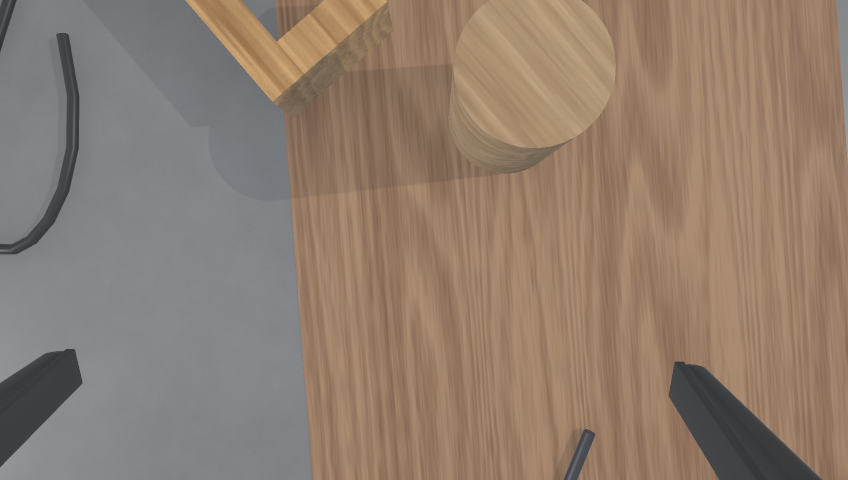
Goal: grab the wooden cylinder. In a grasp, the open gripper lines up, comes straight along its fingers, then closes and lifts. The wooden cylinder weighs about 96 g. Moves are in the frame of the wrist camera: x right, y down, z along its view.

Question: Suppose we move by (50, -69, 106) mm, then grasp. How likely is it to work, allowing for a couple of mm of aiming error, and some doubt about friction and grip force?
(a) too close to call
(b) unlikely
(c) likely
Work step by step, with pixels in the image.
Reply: Open fingertips: (406, 96) and (686, 99)
Their height above the table: 63 mm
Way in: clear.
The fingers overlap it by 17 mm from their tips.
Width at the pads: 49 mm
Once gripped, the pads press on it about 10° from head-on.
Weight: about 96 g
Center of mass: (517, 96)
The pads can hold that.
Answer: c
